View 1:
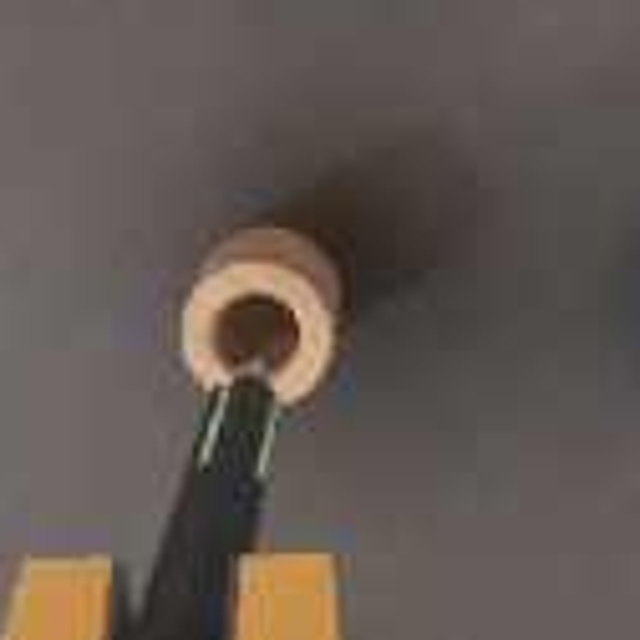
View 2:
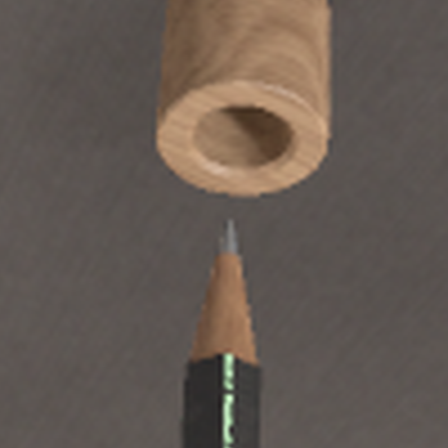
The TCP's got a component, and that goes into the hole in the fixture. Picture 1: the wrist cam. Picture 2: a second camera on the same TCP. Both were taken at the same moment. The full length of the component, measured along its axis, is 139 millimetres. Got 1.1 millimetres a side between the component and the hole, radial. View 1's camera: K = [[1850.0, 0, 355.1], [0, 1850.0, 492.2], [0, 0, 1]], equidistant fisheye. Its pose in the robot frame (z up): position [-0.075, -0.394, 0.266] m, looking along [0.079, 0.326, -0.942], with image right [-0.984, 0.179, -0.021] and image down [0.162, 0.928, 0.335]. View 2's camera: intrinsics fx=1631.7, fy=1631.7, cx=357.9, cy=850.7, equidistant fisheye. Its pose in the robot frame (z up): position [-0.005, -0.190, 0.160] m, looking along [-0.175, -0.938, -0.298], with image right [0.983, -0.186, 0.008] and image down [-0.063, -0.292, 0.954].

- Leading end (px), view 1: x=258, y=361
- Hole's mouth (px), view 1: x=257, y=336
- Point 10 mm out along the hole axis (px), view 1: x=251, y=355
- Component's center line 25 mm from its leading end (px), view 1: x=243, y=418
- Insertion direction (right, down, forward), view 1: [0.02, -0.33, 0.94]
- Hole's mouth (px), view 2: x=241, y=142
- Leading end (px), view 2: x=228, y=224
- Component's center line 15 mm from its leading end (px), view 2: x=224, y=326
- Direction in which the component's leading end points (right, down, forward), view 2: [-0.01, -0.96, 0.30]
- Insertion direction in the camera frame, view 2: [-0.01, -0.95, 0.30]
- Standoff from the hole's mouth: 13 mm
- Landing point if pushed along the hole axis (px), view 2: x=232, y=143
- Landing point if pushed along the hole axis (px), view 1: x=265, y=335

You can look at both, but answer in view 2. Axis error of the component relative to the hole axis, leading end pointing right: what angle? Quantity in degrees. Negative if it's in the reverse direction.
0

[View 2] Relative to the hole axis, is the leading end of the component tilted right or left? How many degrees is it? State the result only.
0 deg

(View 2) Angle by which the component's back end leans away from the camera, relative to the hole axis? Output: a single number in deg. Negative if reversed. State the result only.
0
